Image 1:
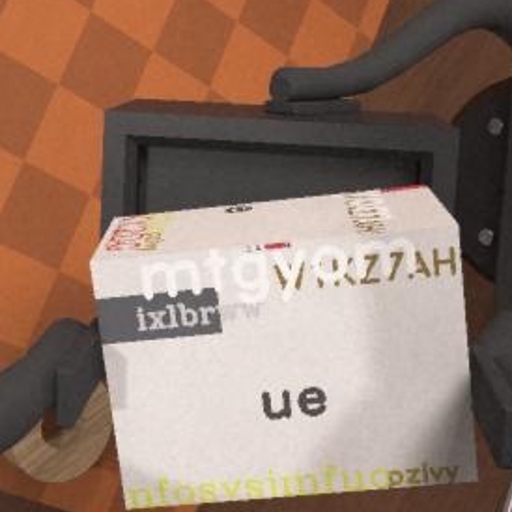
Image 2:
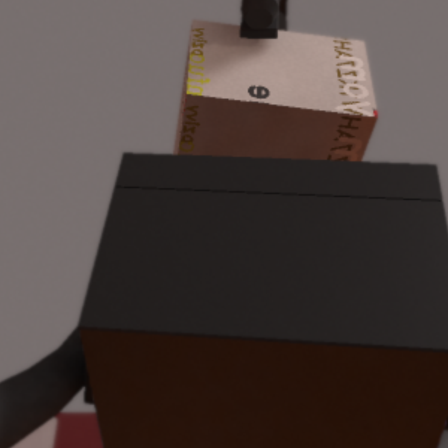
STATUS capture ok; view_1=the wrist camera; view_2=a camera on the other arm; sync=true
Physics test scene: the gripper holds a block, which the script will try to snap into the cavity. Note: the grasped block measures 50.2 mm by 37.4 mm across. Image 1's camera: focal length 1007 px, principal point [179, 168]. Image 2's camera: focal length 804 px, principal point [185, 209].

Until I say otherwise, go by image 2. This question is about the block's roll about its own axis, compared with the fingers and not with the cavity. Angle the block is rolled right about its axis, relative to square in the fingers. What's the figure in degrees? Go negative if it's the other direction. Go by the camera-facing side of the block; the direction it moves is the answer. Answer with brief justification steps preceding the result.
Across its leading end, its midline runs from [172, 185] to [344, 205]
Square in the fingers, that would run from [172, 195] to [347, 196]
So it's rolled about 9° right
=> 9
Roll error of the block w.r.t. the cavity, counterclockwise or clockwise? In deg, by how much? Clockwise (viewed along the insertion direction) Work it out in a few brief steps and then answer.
Across its leading end, its midline runs from [172, 185] to [344, 205]
Matched to the cavity, that would run from [172, 195] to [347, 196]
So it's rolled about 9° counterclockwise
=> counterclockwise, 9°
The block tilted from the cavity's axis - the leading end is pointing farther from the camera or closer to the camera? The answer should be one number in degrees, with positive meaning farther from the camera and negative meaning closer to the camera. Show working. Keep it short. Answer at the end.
Leading end at [259, 196]
20 mm back along its center line: [257, 134]
If it were straight, that would be at [263, 138]
The difference has a component of 3.7 px closer to the camera
At about 3.4 px/mm, that's 3.7 / 3.4 = 1.1 mm
Its rear end leans asin(1.1 / 20) = 3° that way, so its leading end points farther from the camera
=> 3
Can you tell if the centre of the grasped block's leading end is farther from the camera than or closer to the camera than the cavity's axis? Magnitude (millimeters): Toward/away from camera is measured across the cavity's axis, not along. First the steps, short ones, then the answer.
Image 2: leading end at [259, 196], cavity at [270, 286]
Image 1: leading end at [280, 311], cavity at [270, 259]
Let g be the gap along the axis, d the offset away from image 2's camera, and s the offset to the right in image 2
s ≈ -3.4 mm
In image 2 it looks 19.3 mm out along the axis: 0.75 g - 0.66 d - 0.01 s = 19.3
In image 1 it looks 2.8 mm across the axis (right is positive): -0.99 d - 0.1 s = 2.8
Solving: g = 23.5 mm, d = -2.5 mm
=> closer, 2.5 mm
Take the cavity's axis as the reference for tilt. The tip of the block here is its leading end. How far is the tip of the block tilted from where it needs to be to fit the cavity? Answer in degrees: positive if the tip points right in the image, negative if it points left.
+4°
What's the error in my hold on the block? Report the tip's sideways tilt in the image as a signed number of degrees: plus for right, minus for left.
4°
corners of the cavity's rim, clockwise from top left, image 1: [135, 145], [422, 162], [406, 373], [127, 351]
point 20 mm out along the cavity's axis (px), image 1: [266, 285]
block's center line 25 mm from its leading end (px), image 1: [285, 371]
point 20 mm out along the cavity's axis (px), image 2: [273, 216]
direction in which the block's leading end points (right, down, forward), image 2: [-0.05, 0.72, -0.69]
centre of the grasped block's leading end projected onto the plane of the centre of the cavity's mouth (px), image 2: [253, 277]
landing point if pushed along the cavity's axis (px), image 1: [283, 277]
